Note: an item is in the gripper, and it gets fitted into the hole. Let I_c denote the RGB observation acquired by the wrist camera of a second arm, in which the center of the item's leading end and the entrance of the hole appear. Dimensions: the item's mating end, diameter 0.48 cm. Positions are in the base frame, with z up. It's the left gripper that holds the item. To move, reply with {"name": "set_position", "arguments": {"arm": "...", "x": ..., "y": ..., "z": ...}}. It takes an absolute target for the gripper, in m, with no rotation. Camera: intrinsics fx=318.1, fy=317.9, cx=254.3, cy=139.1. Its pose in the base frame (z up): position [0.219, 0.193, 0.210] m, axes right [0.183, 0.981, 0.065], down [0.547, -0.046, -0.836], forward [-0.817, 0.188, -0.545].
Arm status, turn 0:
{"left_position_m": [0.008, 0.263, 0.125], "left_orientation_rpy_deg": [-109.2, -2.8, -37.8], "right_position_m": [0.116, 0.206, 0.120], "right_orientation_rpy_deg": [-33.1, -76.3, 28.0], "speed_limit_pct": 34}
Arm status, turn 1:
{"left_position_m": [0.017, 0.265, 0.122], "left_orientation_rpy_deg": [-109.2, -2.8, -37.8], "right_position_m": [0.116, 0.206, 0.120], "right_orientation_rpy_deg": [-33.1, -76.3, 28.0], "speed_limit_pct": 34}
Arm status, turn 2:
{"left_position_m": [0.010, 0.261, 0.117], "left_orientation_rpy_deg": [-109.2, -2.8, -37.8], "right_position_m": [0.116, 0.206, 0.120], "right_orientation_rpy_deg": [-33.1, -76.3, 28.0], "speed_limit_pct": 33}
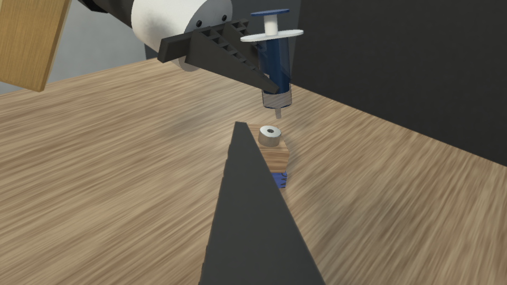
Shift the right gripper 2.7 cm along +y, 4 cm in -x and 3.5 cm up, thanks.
{"name": "set_position", "arguments": {"arm": "right", "x": 0.076, "y": 0.233, "z": 0.155}}
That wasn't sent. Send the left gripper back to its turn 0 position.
{"name": "set_position", "arguments": {"arm": "left", "x": 0.008, "y": 0.263, "z": 0.125}}
